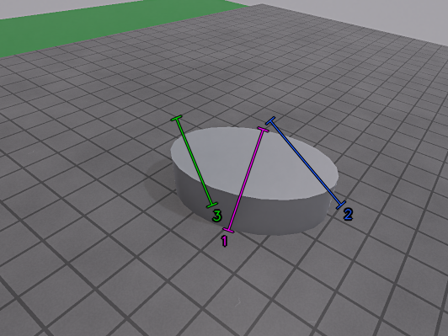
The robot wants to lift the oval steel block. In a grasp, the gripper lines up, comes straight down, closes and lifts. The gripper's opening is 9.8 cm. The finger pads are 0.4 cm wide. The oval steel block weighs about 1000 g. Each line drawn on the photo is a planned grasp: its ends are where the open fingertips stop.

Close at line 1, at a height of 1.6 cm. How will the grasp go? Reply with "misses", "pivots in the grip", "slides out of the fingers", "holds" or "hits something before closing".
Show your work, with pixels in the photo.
Open fingertips: [228, 230] and [263, 129]
Way in: clear.
The fingers overlap it by 1.1 cm from their tips.
Width at the pads: 6.3 cm
Once gripped, the pads press on it head-on.
Weight: about 1000 g
Center of mass: [252, 176], 0.2 cm horizontally from the middle of where it's gripped
The pads can hold that.
Answer: holds
